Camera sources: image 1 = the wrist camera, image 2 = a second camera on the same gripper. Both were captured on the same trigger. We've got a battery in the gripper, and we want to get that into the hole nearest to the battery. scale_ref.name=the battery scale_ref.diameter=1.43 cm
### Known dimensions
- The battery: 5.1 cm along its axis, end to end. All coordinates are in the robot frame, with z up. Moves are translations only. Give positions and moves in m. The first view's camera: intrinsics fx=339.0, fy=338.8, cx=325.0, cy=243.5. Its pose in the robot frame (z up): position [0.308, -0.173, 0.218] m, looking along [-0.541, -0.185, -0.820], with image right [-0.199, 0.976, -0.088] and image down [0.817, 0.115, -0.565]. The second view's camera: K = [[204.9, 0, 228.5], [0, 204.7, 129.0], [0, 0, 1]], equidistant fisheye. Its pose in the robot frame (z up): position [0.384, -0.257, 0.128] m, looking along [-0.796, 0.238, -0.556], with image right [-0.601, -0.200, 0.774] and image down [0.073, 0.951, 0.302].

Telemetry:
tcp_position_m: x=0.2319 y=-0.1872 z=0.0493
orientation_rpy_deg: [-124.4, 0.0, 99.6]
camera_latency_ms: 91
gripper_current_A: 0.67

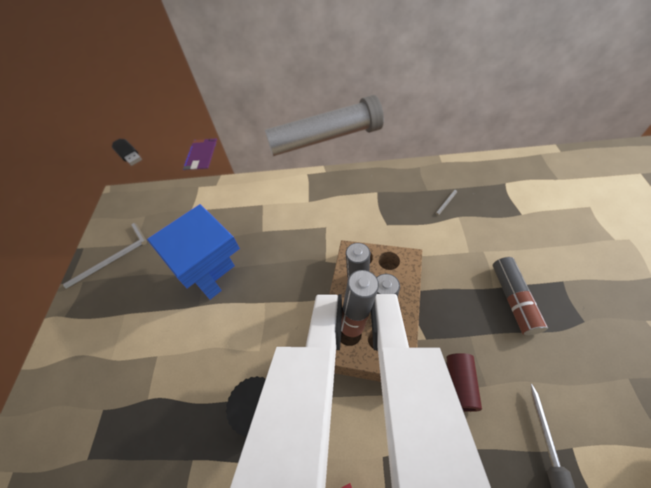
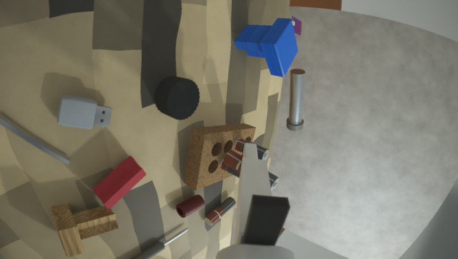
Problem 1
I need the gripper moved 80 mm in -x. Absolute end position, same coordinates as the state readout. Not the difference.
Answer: x=0.1519 y=-0.1872 z=0.0493
